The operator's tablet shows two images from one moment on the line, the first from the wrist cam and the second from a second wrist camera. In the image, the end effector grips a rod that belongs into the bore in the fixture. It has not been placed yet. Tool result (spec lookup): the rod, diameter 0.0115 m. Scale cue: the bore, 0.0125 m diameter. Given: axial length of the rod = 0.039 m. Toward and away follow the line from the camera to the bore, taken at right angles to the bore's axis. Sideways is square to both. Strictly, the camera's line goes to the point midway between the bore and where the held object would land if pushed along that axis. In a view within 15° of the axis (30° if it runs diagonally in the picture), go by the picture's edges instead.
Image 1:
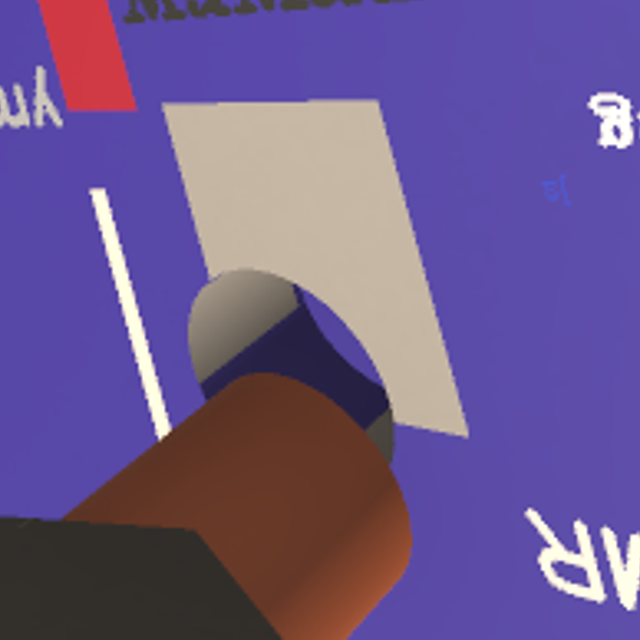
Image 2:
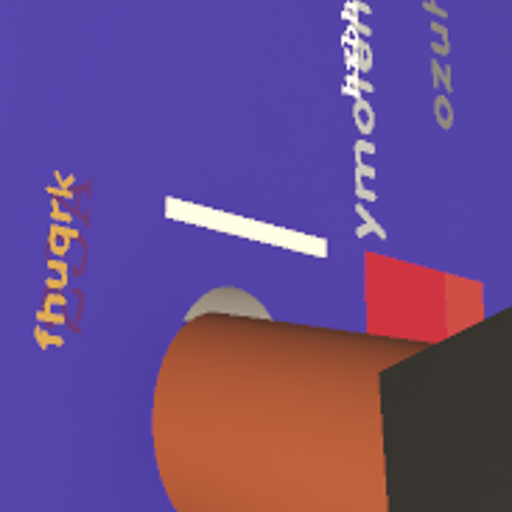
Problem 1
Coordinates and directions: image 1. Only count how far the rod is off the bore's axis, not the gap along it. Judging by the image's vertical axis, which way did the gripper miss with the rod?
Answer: Down

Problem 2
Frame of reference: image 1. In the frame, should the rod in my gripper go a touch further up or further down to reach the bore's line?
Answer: up
